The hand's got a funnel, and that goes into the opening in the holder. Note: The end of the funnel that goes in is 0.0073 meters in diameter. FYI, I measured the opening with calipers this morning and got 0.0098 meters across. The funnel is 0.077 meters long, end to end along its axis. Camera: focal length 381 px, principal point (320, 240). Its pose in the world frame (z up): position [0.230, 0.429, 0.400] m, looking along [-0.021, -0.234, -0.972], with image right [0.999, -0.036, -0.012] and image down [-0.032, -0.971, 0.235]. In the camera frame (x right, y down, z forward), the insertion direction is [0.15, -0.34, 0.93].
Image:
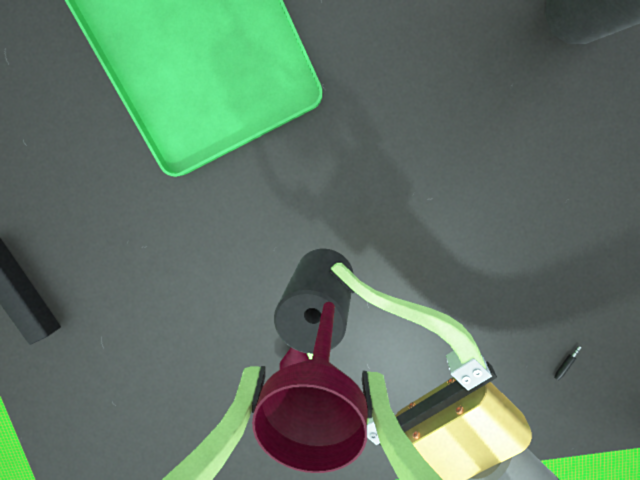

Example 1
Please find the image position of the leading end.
(329, 306)

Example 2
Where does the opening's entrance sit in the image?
(312, 315)

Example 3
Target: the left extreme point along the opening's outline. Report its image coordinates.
(304, 313)

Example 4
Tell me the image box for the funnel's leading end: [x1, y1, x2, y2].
[323, 301, 334, 311]

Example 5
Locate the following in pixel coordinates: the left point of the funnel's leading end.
(323, 305)

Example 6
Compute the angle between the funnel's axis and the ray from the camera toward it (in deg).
31 degrees

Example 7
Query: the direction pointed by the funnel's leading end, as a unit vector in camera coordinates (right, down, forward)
[0.11, -0.35, 0.93]

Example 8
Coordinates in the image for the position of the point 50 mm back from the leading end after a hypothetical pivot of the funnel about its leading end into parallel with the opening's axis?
(312, 371)

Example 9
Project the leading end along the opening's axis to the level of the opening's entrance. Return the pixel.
(330, 301)

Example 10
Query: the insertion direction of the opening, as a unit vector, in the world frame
[0.14, 0.11, -0.98]

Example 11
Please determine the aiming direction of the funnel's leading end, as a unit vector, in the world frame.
[0.10, 0.12, -0.99]

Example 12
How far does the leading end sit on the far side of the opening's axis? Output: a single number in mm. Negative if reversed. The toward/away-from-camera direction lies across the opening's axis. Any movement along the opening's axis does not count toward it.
-11

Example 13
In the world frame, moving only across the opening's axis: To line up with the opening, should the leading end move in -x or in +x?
-x

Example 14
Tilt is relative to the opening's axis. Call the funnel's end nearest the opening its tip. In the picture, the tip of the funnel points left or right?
left

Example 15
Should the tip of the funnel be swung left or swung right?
It should be swung right.
